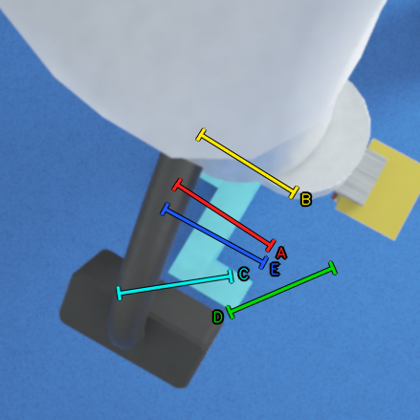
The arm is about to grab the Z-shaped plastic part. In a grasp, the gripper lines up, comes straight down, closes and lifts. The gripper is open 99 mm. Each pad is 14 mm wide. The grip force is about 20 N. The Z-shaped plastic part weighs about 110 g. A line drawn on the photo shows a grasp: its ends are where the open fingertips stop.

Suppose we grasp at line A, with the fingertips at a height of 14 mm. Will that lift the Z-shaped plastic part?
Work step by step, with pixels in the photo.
Open fingertips: [177, 184] and [270, 245]
Way in: clear.
The fingers overlap it by 10 mm from their tips.
Width at the pads: 27 mm
Once gripped, the pads press on it head-on.
Weight: about 110 g
Center of mass: [217, 224], 10 mm horizontally from the middle of where it's gripped
The pads can hold that.
Answer: Yes.
